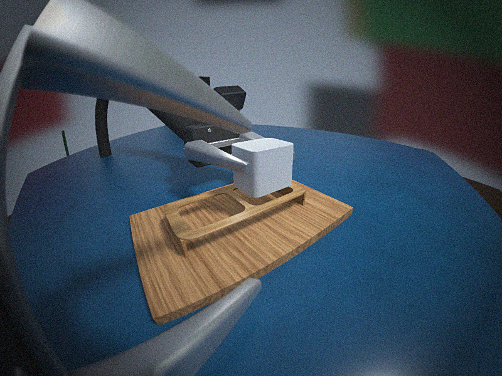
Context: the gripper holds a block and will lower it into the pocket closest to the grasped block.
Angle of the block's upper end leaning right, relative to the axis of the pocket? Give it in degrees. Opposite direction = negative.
0.0
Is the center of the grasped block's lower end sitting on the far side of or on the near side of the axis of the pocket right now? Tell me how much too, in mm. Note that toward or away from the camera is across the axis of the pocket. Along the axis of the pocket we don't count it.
Can't tell exactly from this view: probably between 2.0 mm to the near side and 10.0 mm to the far side. I'd look again from closer, or from another side.
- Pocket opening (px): (263, 190)
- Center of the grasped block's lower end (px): (262, 184)
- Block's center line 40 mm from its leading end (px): (262, 150)
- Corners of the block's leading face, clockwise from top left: (231, 184), (269, 173), (293, 184), (254, 199)
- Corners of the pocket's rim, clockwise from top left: (229, 190), (269, 177), (296, 190), (254, 207)
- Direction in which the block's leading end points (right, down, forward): [0.03, 0.90, 0.44]
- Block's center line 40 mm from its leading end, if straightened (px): (262, 149)
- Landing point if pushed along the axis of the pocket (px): (262, 189)
